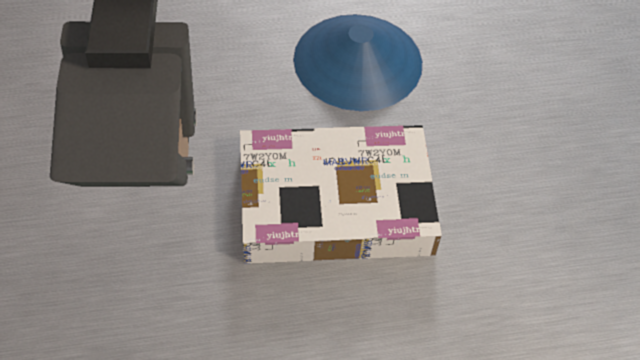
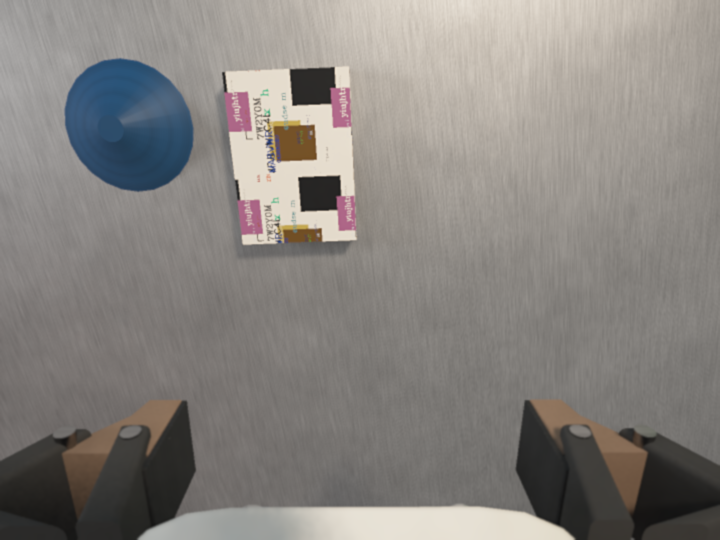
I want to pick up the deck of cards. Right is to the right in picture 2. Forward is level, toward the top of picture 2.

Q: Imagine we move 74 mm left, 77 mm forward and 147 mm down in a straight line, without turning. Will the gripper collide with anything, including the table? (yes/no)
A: yes
